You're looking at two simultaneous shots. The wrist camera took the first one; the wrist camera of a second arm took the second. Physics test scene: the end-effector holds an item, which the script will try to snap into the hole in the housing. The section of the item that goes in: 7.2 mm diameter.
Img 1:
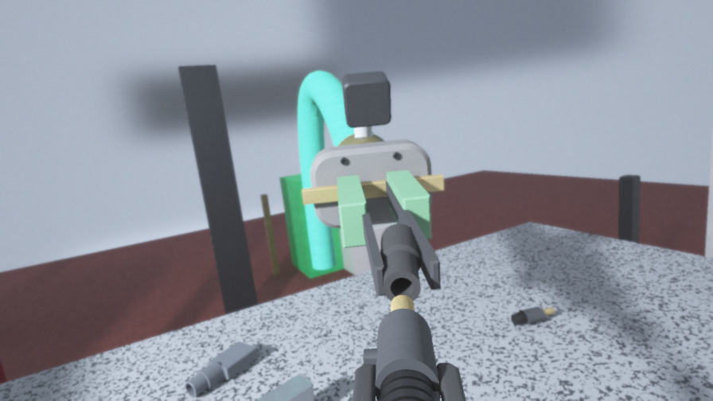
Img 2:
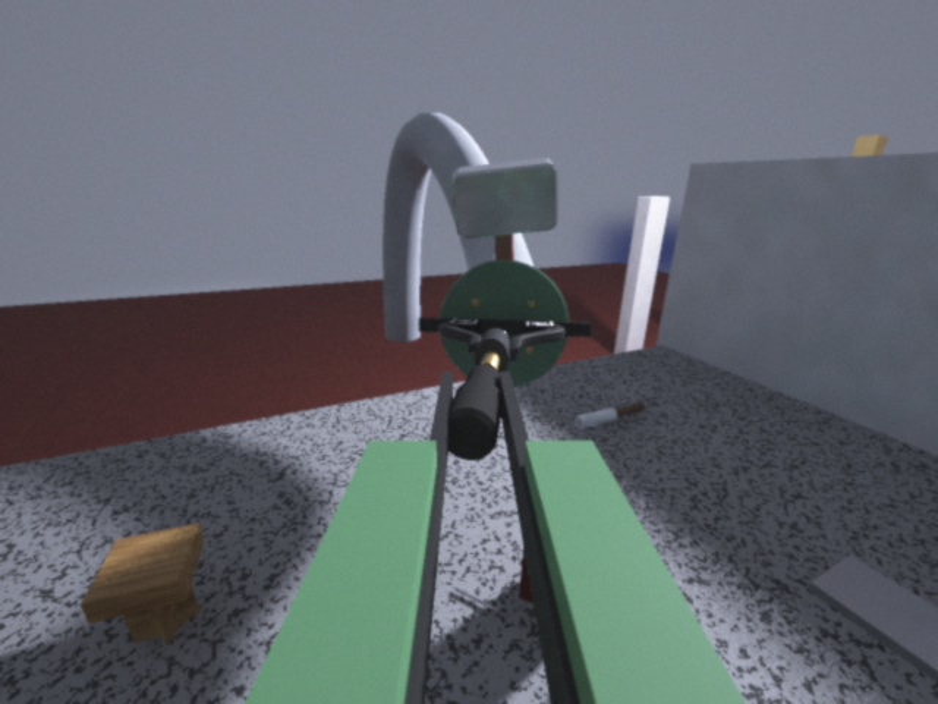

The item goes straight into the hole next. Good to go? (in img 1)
Yes. It's lined up and straight, so slide it straight in.
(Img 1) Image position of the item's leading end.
(402, 304)
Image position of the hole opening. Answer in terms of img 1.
(401, 288)
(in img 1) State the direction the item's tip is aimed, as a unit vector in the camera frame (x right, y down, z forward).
[0.09, -0.29, 0.95]
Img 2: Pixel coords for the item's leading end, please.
(487, 371)
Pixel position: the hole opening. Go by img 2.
(484, 381)
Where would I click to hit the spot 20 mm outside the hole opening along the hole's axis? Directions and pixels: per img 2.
(489, 364)
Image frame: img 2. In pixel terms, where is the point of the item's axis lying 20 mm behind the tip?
(492, 356)
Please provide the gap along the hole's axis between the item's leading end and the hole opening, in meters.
0.011
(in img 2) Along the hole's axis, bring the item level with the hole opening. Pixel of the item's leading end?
(484, 380)
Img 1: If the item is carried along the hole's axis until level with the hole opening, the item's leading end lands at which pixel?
(401, 287)
